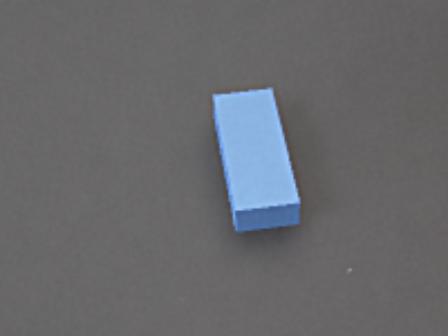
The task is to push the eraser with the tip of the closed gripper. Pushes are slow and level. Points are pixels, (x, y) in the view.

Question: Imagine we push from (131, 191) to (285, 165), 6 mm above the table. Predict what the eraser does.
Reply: It slides, and turns counterclockwise by about 40° (seen from above).

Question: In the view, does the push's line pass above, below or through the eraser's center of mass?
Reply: Below it
